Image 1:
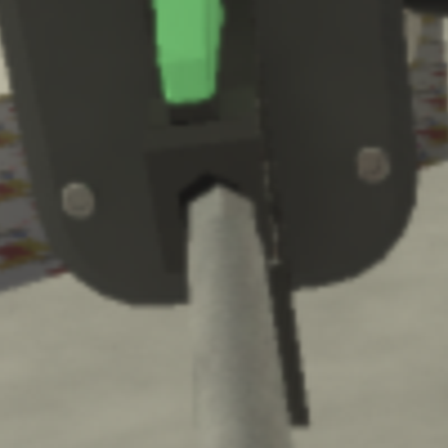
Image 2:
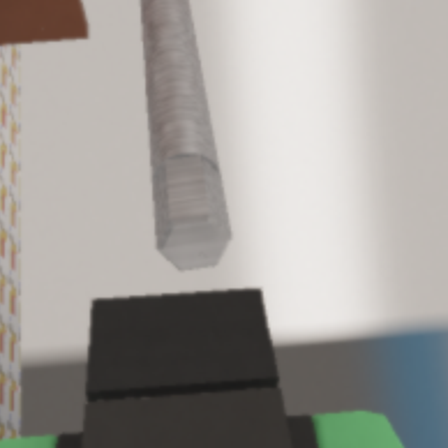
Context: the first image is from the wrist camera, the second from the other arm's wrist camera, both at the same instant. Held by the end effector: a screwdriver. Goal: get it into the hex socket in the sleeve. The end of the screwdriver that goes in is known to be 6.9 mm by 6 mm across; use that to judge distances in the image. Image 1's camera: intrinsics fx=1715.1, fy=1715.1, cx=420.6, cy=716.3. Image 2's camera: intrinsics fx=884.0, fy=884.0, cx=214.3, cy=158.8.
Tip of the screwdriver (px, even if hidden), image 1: [221, 220]
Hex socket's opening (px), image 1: [211, 206]
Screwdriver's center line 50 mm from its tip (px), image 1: [243, 427]
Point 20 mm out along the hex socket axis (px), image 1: [210, 267]
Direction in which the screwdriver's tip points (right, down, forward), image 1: [-0.13, -0.55, 0.83]
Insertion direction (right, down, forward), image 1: [-0.10, -0.54, 0.84]
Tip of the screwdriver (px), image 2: [194, 246]
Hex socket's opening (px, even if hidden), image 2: [180, 350]
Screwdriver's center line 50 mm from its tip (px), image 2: [166, 15]
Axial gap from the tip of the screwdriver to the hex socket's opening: 12 mm
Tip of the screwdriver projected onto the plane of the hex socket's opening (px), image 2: [203, 335]
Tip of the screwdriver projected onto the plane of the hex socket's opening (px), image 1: [221, 187]
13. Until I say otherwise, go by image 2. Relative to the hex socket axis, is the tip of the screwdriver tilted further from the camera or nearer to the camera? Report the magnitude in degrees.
Further, 2°
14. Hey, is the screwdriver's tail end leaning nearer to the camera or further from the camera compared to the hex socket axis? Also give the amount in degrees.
Nearer, 2°
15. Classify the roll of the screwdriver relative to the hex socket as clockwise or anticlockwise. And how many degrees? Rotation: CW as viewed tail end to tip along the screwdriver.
Clockwise, 5°
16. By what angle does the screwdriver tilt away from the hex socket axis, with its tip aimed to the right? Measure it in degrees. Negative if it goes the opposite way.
+1
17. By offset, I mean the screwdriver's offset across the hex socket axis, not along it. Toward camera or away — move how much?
1 mm away from the camera.
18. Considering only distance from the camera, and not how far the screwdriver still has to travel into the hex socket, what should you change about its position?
Move it farther from the camera
